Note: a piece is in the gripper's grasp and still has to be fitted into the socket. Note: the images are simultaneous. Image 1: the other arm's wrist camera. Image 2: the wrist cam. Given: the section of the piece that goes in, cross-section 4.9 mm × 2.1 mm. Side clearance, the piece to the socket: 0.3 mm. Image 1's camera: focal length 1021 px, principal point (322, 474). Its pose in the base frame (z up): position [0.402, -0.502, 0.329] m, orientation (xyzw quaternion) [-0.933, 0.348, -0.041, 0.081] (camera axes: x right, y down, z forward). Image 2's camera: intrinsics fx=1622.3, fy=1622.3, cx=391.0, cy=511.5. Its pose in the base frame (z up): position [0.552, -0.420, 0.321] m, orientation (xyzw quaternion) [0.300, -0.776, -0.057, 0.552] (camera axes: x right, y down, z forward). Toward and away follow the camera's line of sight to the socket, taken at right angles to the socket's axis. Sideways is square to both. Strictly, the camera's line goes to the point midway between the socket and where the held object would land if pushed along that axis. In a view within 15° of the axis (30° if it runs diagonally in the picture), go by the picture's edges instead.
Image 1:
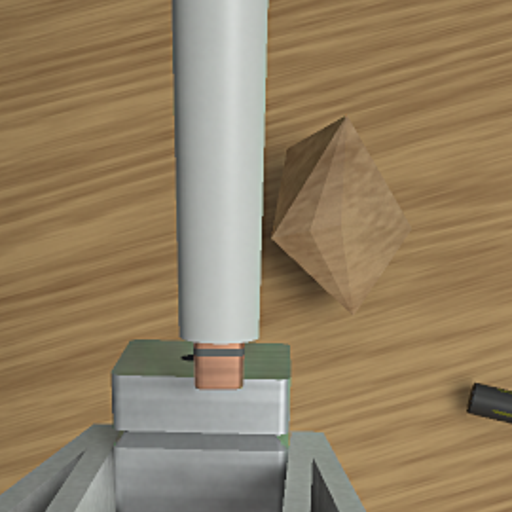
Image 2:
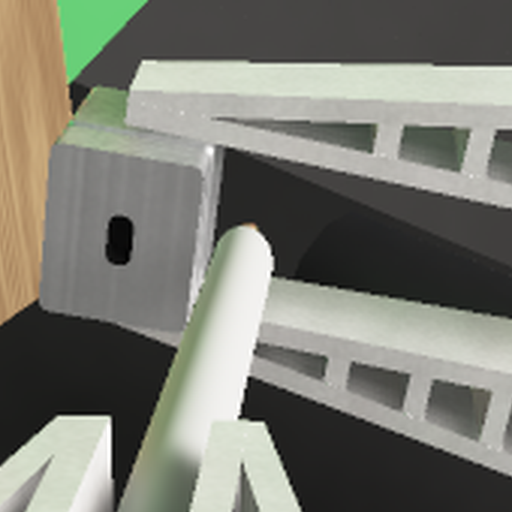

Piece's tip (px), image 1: (219, 386)
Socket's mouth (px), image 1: (205, 358)
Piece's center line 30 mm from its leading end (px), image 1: (219, 63)
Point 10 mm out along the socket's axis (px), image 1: (205, 268)
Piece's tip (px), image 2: (248, 245)
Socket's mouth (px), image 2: (119, 240)
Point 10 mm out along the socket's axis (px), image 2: (102, 275)
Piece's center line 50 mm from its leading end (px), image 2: (182, 465)
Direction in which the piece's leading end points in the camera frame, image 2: [0.03, -0.49, 0.87]
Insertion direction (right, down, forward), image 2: [0.03, -0.49, 0.87]
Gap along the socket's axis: 1 mm
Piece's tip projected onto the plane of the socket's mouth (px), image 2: (249, 243)
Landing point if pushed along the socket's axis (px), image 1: (219, 393)

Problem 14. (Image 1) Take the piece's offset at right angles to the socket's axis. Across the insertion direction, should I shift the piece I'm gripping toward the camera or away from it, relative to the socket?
I should shift it away from the camera.

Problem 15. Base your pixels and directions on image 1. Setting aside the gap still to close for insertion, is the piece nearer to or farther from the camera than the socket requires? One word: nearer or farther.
nearer
